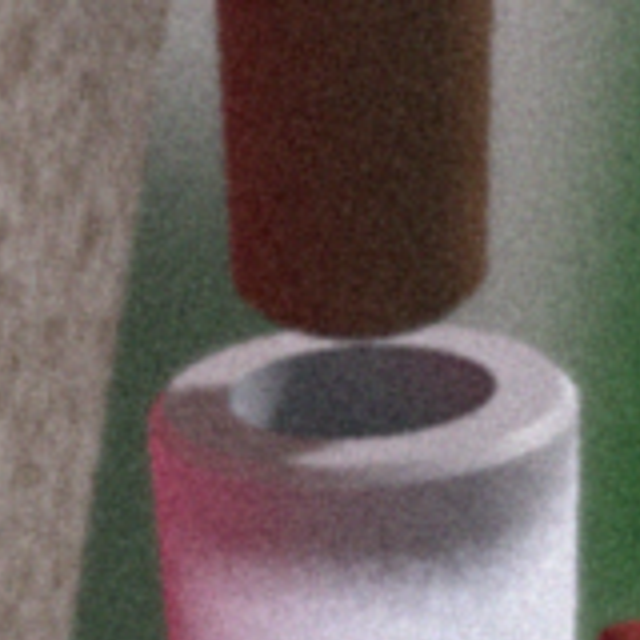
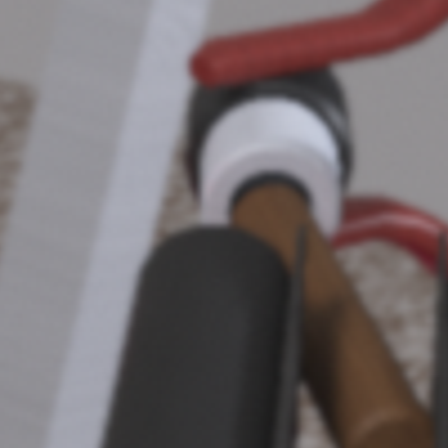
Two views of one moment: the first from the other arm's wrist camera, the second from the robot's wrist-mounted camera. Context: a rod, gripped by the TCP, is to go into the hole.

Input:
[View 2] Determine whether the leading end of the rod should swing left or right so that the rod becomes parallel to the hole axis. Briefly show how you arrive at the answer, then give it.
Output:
Leading end at (269, 221)
30 mm back along its center line: (351, 375)
If it were straight, that would be at (275, 382)
The difference has a component of 76.4 px right
At about 14.74 px/mm, that's 76.4 / 14.74 = 5.2 mm
Its back end leans asin(5.2 / 30) = 10° that way, so its leading end points left
Answer: Right

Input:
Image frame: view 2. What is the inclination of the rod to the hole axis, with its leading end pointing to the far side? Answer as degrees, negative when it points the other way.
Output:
0
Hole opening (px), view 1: (361, 389)
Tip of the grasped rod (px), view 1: (359, 289)
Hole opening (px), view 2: (271, 211)
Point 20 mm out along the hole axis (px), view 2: (275, 309)
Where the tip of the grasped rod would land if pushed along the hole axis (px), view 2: (269, 210)
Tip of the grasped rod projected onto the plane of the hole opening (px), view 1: (363, 387)
